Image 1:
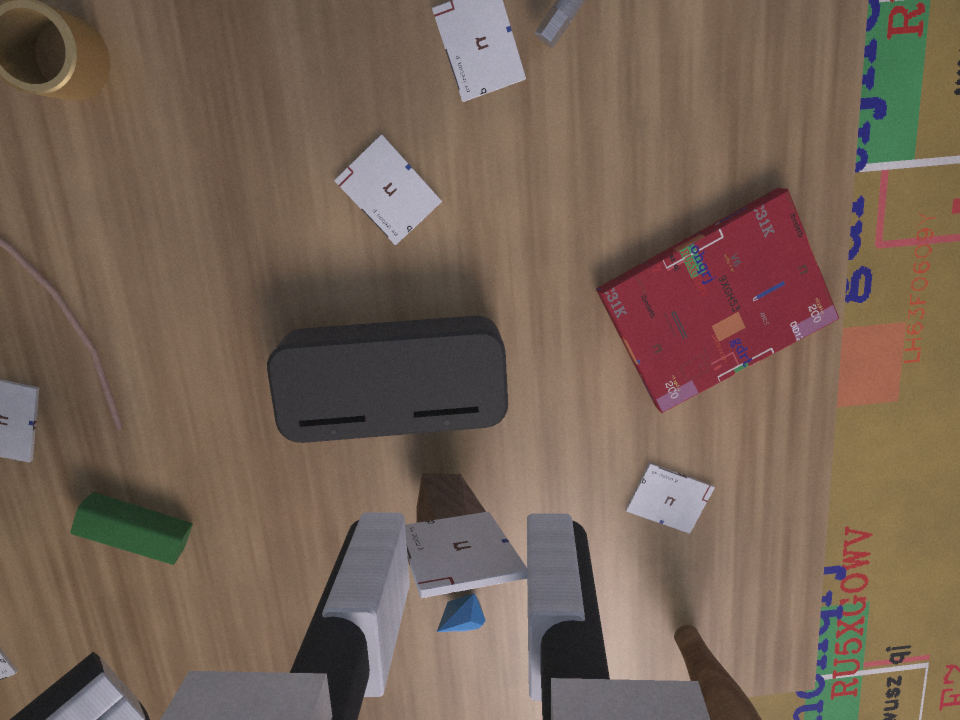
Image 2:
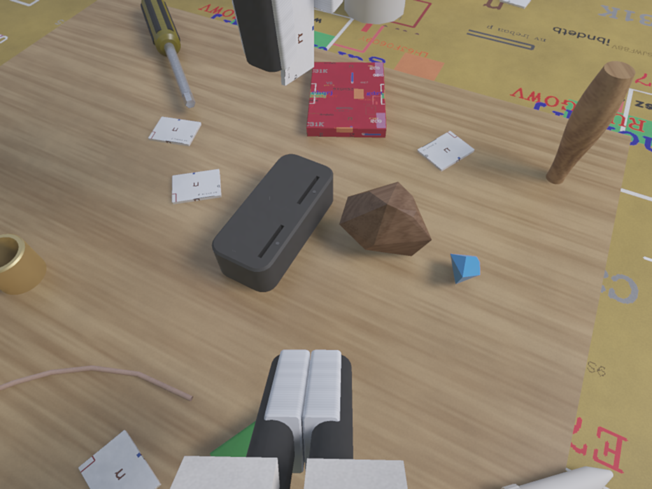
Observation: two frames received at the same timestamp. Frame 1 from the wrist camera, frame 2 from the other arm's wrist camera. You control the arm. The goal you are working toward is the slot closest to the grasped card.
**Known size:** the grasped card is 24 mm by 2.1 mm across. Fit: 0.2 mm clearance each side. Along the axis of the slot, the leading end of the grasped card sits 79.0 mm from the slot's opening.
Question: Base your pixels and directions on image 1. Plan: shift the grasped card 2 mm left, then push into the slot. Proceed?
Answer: Not yet. That move goes the wrong way. Tilt the grasped card's back end 11 degrees left and 5 degrees away from the camera, pivoting on its leading end. Move the grasped card 2 mm right. Then slide it straight in.
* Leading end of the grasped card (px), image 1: (444, 521)
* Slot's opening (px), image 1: (446, 412)
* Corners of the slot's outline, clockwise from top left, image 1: (412, 411), (478, 406), (478, 412), (413, 417)
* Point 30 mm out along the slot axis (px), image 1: (447, 444)
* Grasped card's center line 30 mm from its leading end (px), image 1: (473, 579)
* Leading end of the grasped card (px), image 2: (298, 75)
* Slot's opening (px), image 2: (308, 189)
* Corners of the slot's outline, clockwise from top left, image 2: (316, 175), (319, 177), (300, 204), (296, 203)
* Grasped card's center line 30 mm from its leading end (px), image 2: (296, 2)
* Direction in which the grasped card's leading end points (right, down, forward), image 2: [-0.01, 0.72, 0.69]
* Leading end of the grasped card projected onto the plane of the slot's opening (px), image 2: (306, 191)
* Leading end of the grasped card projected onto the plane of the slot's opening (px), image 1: (440, 412)
